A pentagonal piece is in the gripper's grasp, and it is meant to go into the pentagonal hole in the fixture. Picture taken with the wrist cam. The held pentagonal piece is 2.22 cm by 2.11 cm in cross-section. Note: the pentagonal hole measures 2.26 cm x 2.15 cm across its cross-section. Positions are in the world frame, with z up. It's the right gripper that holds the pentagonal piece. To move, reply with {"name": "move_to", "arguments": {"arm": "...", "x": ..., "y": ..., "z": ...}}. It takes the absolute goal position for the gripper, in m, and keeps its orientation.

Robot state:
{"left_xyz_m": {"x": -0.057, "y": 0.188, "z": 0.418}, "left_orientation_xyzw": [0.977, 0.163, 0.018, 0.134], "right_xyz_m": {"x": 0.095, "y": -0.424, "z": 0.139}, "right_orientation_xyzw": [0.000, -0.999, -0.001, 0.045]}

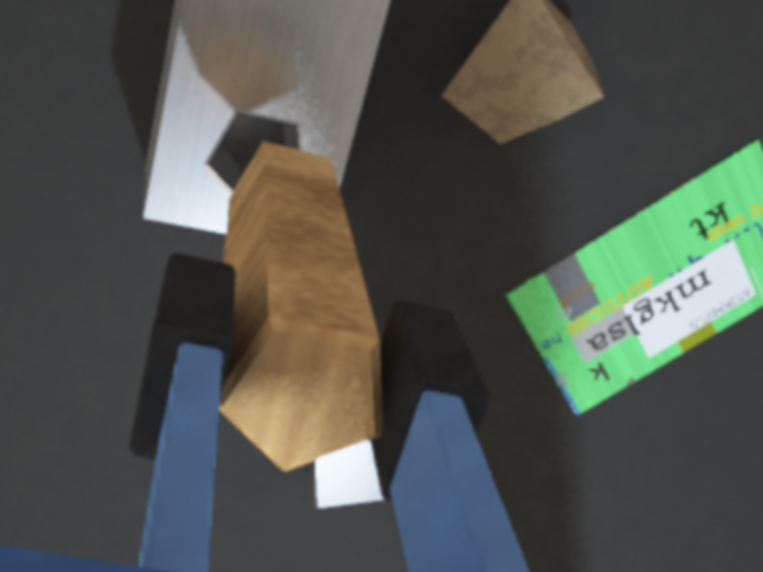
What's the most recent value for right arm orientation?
[0.000, -0.999, -0.001, 0.045]
